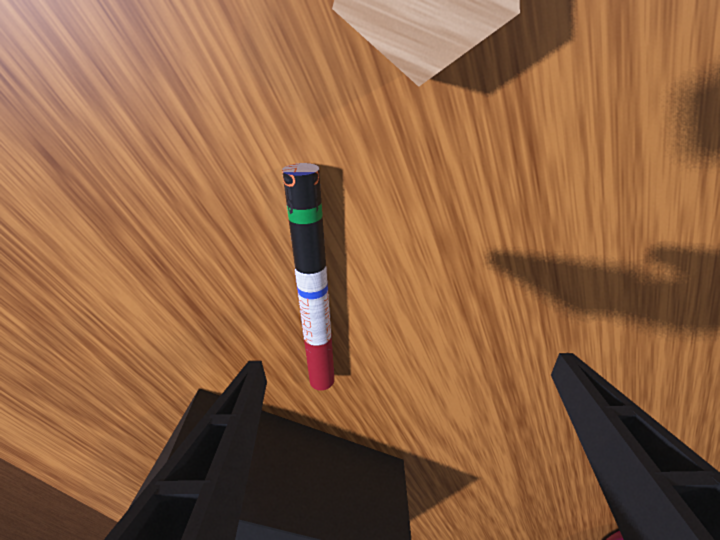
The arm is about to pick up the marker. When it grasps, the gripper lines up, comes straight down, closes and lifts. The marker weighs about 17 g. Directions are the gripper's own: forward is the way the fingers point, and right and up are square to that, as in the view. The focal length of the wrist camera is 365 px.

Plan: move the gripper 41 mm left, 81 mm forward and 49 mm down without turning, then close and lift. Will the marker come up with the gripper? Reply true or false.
false
